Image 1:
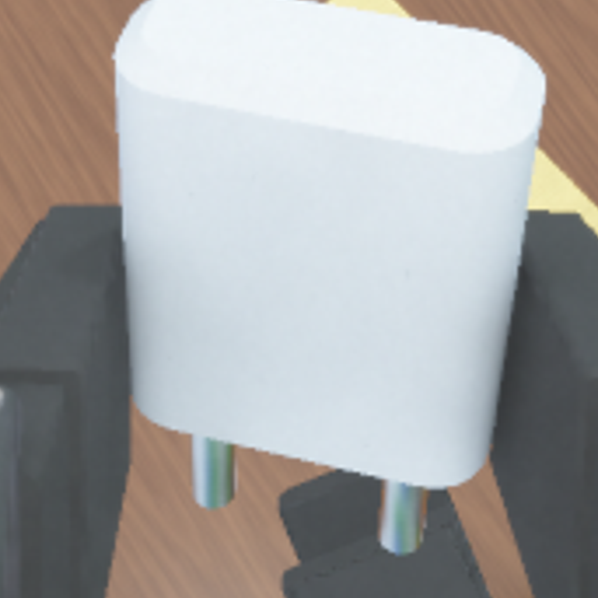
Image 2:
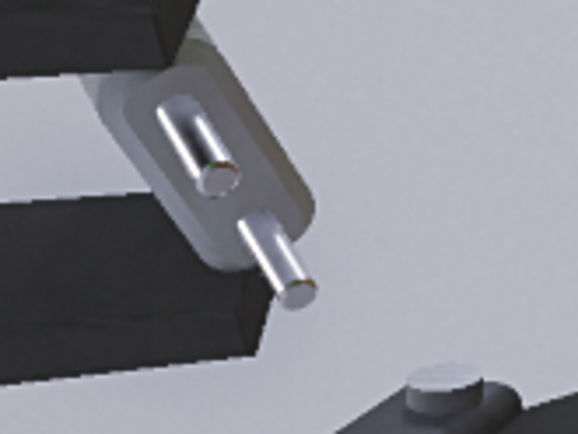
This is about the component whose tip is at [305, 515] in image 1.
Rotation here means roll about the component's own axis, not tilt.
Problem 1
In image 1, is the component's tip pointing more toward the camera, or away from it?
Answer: Away
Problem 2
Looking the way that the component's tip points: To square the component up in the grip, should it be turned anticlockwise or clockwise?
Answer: Anticlockwise
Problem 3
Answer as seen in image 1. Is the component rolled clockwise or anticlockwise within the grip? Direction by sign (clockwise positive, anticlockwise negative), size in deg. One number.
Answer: 14.9
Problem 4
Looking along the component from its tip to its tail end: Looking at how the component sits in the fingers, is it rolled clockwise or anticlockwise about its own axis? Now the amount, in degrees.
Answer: 14.9° anticlockwise
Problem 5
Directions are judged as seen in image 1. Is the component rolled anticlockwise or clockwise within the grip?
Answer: Clockwise
